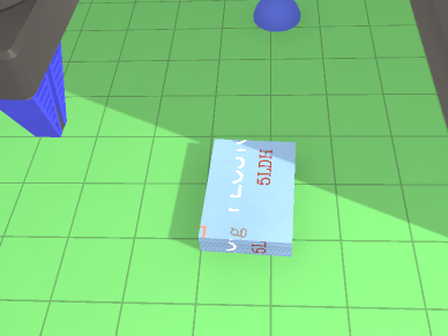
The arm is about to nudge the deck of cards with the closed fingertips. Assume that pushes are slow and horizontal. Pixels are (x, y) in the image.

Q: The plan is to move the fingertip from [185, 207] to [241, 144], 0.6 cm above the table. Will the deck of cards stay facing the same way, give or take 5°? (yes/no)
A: no
